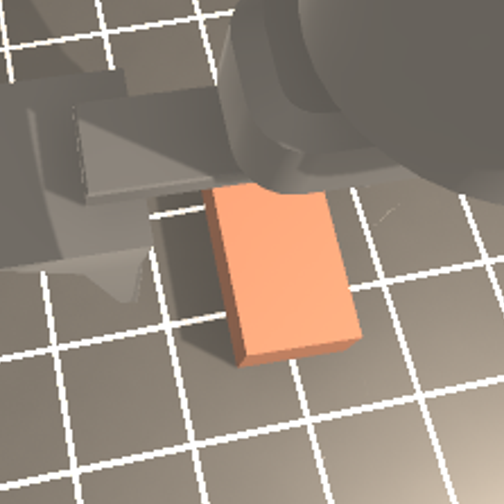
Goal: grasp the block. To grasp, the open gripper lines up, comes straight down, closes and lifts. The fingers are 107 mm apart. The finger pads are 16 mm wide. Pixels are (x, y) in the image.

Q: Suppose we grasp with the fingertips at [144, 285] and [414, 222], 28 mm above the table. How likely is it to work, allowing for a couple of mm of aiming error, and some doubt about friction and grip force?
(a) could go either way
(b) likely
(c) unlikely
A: a
